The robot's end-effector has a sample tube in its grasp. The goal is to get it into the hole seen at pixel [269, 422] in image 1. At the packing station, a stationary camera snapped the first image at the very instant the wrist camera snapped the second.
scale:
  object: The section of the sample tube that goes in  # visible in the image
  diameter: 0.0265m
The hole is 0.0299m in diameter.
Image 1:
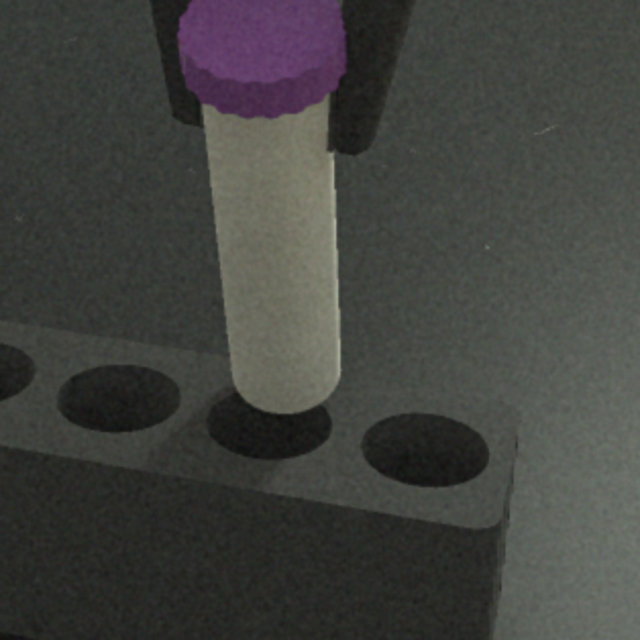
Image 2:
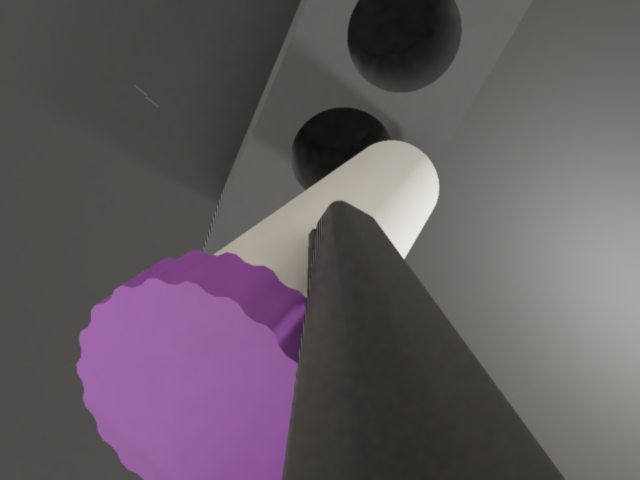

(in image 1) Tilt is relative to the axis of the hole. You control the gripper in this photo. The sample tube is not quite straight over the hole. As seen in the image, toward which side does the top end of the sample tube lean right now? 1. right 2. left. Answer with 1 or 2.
2

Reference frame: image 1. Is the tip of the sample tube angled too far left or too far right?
Too far right

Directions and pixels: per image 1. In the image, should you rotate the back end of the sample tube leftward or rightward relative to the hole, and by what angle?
Rightward, 4°

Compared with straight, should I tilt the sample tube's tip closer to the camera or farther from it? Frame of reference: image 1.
Closer to the camera.

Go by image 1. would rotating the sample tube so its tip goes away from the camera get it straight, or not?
no

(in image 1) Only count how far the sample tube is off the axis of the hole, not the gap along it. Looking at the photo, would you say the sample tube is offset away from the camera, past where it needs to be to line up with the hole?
Yes

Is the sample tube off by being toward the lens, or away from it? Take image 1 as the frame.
Away from the lens, 15.7 mm.

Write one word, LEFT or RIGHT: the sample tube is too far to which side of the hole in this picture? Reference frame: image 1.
RIGHT
